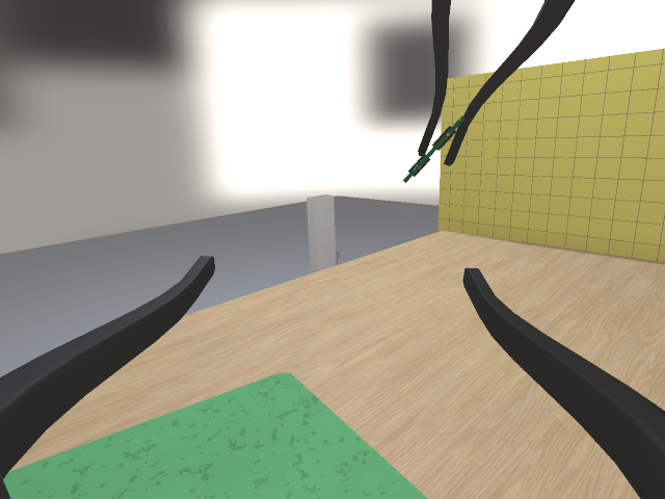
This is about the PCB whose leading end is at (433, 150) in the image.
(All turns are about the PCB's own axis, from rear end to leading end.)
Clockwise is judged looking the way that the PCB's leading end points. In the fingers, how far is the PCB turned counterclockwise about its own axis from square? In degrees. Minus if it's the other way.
+23

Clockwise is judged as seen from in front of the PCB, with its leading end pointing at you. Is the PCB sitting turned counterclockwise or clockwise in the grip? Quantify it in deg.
23° clockwise
